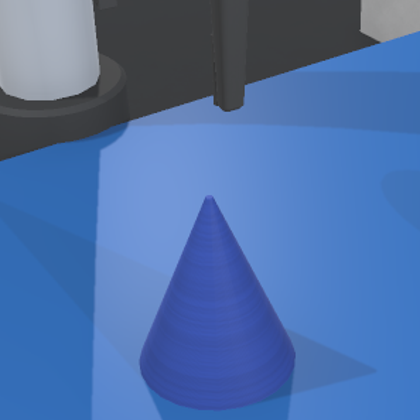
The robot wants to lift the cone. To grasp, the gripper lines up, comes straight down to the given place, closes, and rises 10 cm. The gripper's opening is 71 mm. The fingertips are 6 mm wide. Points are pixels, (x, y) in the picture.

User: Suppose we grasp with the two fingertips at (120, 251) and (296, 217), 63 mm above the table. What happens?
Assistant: It's held firmly, and lifts cleanly.
